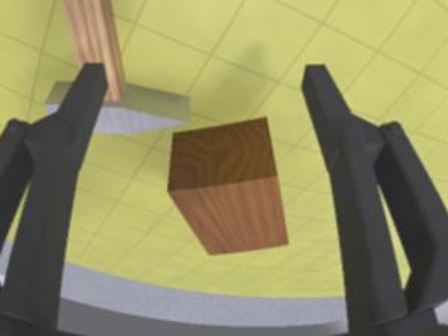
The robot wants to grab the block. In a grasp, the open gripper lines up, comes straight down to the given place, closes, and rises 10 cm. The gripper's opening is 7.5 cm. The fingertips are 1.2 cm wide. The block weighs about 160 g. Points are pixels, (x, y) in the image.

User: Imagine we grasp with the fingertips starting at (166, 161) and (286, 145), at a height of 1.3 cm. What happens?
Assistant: It's held firmly, and lifts cleanly.
